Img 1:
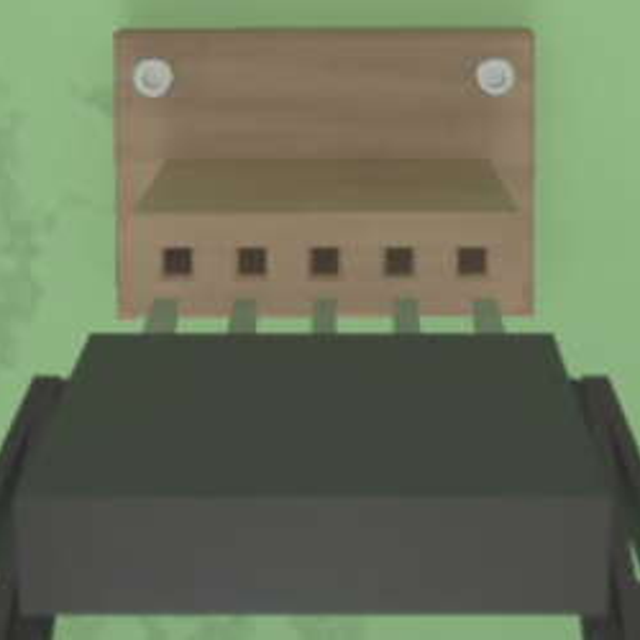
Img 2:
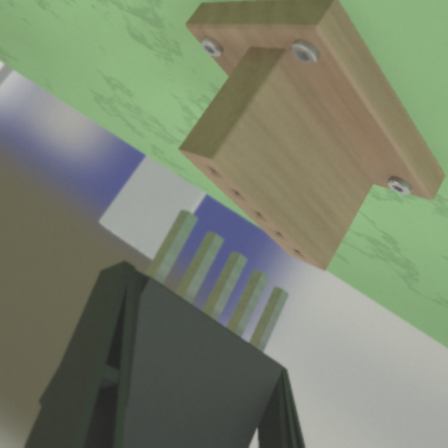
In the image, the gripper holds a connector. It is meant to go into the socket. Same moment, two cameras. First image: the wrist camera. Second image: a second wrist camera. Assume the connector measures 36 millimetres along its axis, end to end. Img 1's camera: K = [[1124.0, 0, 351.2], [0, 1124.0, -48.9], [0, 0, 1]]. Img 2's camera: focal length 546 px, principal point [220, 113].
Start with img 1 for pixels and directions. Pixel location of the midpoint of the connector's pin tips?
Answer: [325, 309]

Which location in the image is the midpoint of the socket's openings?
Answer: [325, 262]

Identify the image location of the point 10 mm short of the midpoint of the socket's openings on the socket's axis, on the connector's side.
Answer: [324, 294]

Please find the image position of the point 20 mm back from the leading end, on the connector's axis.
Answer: [319, 423]

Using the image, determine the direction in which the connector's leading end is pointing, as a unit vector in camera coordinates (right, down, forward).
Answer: [0.00, -0.16, 0.99]

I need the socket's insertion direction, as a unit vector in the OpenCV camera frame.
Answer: [-0.01, -0.05, 1.00]

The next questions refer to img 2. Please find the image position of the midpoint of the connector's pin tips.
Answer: [239, 255]

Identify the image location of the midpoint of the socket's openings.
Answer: [256, 214]

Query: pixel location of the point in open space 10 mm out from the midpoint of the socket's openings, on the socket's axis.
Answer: [230, 257]

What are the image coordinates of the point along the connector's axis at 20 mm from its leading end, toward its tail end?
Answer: [189, 356]

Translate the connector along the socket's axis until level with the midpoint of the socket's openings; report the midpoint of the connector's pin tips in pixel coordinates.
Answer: [263, 217]

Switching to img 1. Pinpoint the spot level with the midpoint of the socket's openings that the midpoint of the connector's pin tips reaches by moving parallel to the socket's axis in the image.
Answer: [326, 280]

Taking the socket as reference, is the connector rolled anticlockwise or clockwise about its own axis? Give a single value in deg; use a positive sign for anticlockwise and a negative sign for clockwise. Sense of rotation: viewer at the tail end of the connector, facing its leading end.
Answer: 0.0

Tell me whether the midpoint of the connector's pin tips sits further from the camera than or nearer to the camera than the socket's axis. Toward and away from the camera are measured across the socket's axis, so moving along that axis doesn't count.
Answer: further

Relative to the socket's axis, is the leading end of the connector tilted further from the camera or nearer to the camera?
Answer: nearer

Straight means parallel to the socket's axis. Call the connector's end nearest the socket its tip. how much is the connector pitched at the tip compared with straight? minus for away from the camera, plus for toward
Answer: +6.7°

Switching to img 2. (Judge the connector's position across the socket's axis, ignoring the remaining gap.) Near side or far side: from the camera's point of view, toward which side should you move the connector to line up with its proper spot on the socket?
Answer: Far side

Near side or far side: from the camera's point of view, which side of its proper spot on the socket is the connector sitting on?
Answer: Near side
